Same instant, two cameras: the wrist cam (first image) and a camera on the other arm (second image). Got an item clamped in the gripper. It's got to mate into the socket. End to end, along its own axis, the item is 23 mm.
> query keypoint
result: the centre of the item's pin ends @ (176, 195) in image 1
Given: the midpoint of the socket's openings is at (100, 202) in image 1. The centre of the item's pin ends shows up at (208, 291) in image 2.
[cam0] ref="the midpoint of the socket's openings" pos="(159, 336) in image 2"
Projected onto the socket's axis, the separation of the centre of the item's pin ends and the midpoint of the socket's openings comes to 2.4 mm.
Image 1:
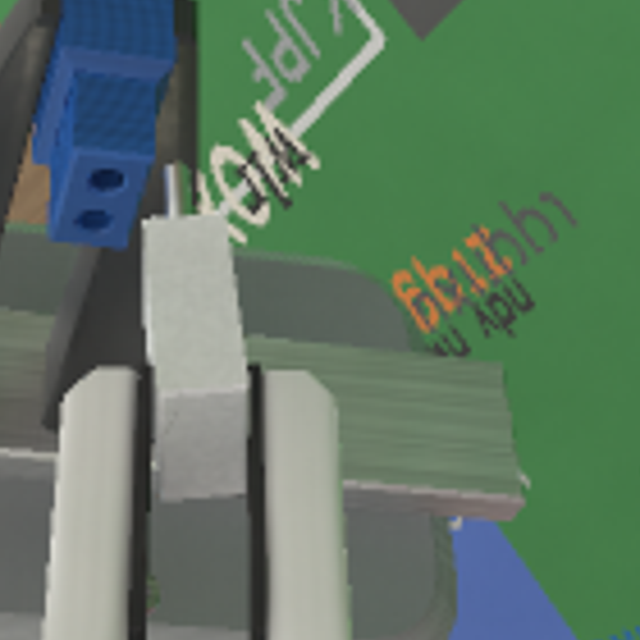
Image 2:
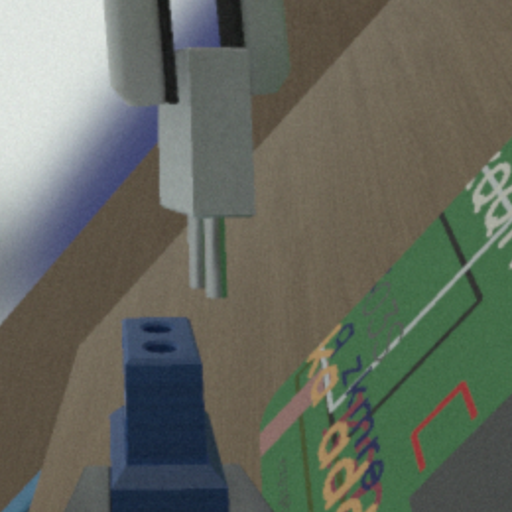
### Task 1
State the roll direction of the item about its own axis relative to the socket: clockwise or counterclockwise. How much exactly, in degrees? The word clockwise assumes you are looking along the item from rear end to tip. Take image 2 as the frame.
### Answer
counterclockwise, 13°

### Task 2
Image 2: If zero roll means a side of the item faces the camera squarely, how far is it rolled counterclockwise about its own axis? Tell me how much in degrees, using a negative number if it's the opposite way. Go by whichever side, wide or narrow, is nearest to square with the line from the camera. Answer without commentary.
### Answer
18

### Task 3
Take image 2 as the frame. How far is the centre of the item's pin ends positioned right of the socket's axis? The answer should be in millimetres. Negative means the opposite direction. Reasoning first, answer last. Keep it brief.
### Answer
Tip at (208, 291), socket at (159, 336)
Gap along the axis ≈ 2.4 mm
Pushed straight in, it lands at (209, 318)
Its miss has a component of 51.1 px right
Scale that way ≈ 10.68 px/mm
Offset = 51.1 / 10.68 = 4.8 mm
So: 4.8

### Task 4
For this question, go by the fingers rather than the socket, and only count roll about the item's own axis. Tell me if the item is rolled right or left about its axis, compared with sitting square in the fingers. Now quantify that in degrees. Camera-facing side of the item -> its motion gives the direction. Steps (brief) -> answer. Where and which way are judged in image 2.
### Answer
Across its tip, its midline runs from (198, 291) to (217, 291)
Square in the fingers, that would run from (198, 291) to (217, 291)
So it's rolled about 0°
So: 0°

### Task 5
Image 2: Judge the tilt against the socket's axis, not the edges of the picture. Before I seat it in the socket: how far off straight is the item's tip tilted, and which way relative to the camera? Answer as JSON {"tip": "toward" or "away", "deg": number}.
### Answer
{"tip": "toward", "deg": 6}

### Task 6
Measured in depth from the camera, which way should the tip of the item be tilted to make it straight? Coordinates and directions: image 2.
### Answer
Away from the camera

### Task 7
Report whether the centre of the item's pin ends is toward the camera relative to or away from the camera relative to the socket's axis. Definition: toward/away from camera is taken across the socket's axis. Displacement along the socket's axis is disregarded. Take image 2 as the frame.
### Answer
away
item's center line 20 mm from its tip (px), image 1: (199, 409)
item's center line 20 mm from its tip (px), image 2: (201, 80)
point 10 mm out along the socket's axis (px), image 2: (154, 223)
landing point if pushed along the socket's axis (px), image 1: (175, 171)
